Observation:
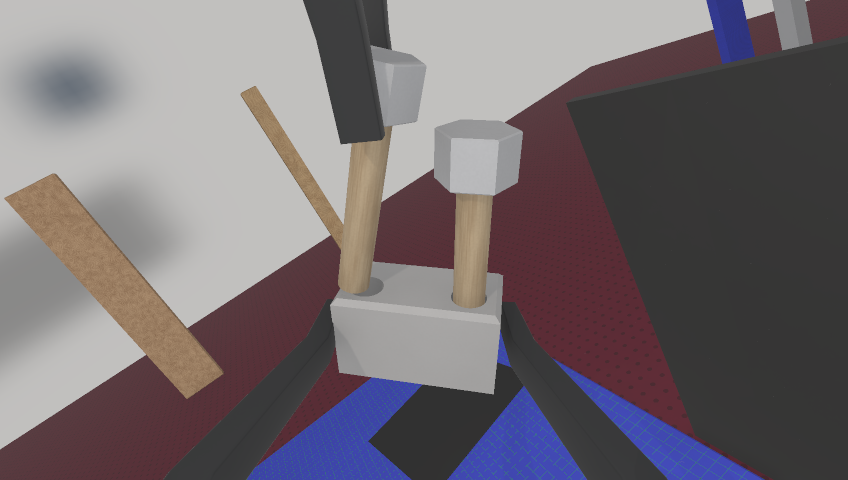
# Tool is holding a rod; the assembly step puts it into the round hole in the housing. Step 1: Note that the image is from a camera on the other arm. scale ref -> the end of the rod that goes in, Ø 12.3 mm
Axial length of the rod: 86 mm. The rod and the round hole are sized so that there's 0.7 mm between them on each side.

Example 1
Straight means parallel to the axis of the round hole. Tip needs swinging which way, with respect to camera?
Toward the camera.
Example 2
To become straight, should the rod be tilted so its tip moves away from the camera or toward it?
It should be tilted so its tip moves toward the camera.
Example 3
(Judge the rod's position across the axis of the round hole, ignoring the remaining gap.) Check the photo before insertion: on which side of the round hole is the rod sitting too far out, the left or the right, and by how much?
The left, 5 mm
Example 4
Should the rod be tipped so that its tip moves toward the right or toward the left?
Its tip should move toward the right.
